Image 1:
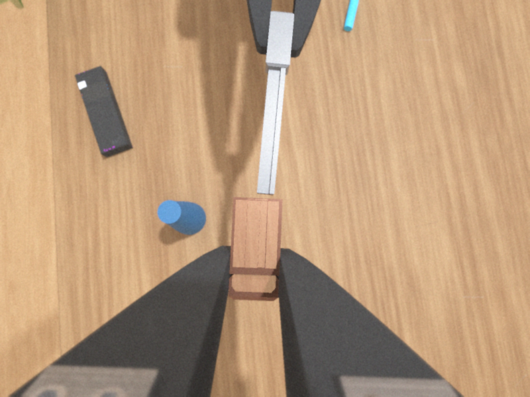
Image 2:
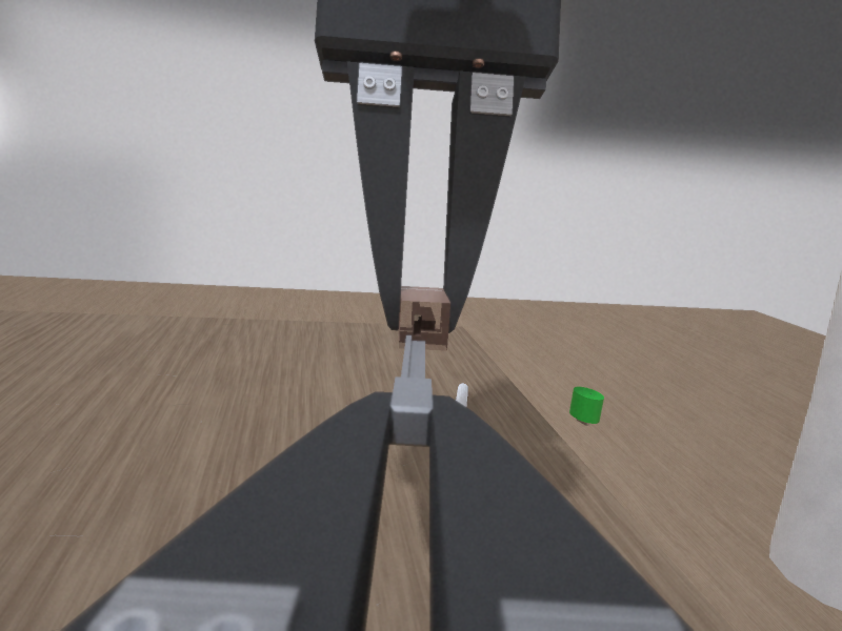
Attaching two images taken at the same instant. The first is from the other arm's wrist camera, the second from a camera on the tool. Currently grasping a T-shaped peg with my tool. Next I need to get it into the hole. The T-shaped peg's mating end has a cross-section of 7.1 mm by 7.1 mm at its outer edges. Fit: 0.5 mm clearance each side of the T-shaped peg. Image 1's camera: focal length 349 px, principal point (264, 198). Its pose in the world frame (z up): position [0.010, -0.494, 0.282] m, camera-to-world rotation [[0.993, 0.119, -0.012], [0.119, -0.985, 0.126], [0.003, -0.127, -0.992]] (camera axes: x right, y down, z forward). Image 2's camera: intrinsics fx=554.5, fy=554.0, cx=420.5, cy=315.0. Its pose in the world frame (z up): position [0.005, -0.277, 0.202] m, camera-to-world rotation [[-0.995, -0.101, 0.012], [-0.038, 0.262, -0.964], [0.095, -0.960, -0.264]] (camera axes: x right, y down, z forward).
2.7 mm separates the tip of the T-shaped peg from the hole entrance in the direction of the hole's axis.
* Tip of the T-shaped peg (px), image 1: (265, 194)
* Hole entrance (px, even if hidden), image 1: (257, 199)
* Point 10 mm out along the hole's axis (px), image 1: (258, 174)
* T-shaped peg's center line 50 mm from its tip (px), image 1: (276, 78)
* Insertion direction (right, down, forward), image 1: [-0.04, 1.00, -0.06]
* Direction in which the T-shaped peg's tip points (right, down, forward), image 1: [-0.09, 0.99, -0.06]
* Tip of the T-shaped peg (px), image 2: (415, 345)
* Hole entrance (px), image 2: (424, 325)
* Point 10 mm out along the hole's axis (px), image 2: (425, 332)
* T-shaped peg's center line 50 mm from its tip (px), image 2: (412, 389)
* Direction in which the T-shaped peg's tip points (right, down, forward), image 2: [0.01, -0.20, 0.98]
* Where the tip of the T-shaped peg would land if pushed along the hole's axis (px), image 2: (415, 343)
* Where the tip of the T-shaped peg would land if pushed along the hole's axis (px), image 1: (265, 200)
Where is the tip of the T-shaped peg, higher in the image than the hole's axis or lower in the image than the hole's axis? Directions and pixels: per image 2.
Lower
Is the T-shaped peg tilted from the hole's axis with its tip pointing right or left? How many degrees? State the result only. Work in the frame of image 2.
Right, 3°
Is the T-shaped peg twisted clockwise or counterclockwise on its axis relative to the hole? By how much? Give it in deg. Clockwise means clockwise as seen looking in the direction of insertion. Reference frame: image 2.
0°
